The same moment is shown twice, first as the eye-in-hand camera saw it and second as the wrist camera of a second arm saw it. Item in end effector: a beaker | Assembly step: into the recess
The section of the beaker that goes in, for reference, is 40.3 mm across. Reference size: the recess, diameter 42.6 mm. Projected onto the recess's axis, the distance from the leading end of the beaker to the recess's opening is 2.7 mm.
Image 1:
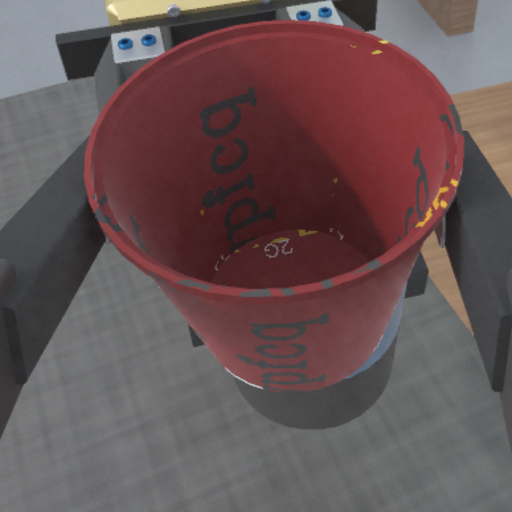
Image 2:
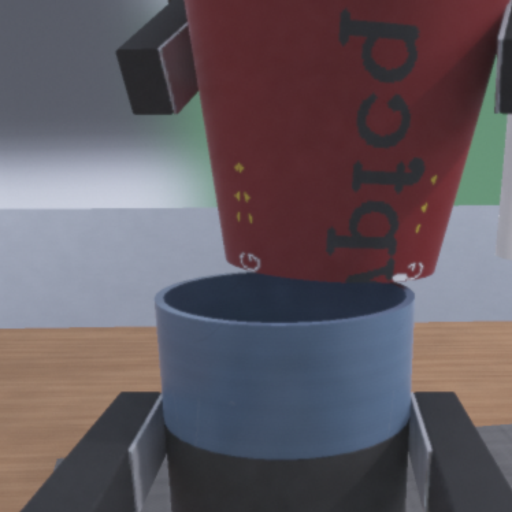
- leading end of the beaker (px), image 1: (294, 303)
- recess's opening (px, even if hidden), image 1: (311, 250)
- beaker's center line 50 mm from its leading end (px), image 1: (274, 143)
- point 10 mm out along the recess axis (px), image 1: (312, 222)
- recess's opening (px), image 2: (285, 293)
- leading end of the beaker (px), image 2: (330, 262)
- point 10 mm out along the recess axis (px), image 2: (284, 235)
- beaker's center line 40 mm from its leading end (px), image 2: (344, 34)
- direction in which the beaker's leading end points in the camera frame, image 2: [-0.06, 0.94, 0.34]
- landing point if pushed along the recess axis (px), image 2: (330, 277)
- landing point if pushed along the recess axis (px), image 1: (294, 310)
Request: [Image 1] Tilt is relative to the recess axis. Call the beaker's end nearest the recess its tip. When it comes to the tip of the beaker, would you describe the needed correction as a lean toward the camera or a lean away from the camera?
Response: Toward
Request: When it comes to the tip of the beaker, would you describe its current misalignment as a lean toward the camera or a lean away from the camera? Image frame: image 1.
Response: Away
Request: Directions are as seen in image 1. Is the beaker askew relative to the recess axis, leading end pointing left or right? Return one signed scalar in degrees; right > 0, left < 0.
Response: 3
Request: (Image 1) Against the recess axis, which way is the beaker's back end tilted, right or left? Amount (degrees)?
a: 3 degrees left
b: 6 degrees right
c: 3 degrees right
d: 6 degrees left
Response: a
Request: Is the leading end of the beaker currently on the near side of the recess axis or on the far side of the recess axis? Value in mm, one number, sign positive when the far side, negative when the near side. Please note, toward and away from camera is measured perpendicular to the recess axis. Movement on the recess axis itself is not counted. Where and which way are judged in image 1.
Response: -16.4
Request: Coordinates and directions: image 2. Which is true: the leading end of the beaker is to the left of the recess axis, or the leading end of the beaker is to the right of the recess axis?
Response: right
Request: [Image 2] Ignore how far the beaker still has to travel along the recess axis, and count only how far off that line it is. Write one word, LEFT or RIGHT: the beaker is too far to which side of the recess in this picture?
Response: RIGHT
